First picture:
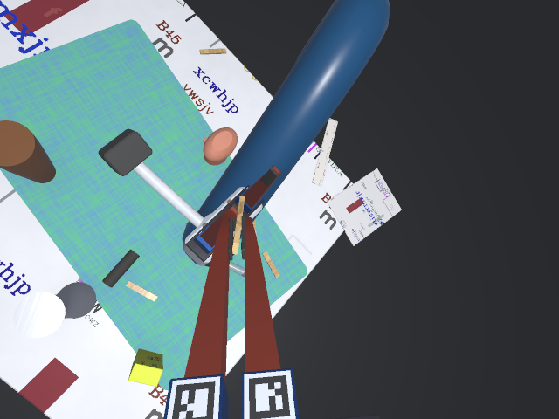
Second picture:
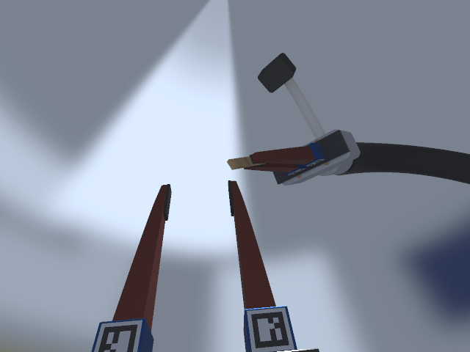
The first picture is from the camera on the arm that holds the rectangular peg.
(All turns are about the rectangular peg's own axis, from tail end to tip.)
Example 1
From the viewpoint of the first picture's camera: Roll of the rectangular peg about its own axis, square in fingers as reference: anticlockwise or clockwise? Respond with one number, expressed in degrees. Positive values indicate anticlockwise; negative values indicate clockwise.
-13
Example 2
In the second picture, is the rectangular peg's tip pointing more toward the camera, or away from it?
toward
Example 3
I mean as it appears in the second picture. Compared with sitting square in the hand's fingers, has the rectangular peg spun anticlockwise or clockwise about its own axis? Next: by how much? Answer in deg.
anticlockwise, 13°
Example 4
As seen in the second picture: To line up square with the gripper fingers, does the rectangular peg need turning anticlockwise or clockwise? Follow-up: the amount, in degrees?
clockwise, 13°
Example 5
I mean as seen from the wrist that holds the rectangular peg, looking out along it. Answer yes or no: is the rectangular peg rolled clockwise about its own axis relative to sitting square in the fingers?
yes
